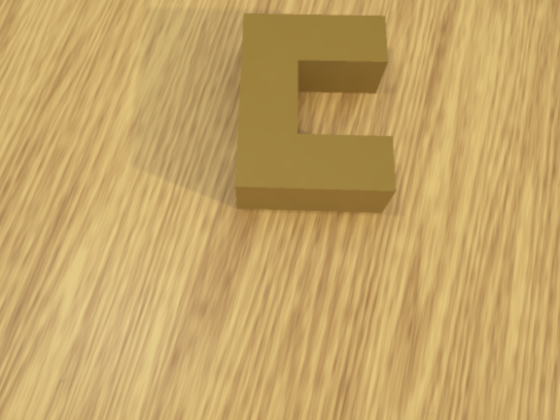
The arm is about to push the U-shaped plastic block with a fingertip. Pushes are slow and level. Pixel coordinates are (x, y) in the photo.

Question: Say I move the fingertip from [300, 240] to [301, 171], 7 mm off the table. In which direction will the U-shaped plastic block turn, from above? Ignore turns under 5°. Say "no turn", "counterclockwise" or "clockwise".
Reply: no turn
